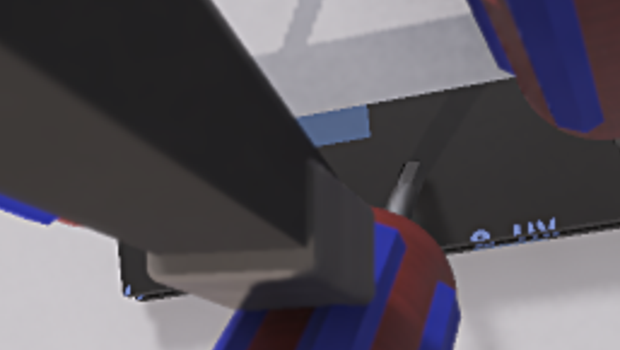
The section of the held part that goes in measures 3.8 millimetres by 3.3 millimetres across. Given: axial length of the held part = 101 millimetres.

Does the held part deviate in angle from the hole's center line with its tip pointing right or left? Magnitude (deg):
3 degrees left
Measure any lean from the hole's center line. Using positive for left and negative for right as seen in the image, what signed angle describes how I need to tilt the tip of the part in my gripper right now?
-3°
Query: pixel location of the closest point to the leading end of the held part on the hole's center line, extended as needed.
(411, 173)
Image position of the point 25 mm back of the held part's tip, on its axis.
(389, 236)
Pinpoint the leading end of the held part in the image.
(414, 172)
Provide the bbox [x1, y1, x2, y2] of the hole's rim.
[398, 160, 426, 188]
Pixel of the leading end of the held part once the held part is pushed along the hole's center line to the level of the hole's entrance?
(416, 174)
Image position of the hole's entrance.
(412, 174)
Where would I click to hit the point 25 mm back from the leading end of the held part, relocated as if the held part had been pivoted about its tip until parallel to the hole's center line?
(370, 124)
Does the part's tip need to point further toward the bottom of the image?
Yes
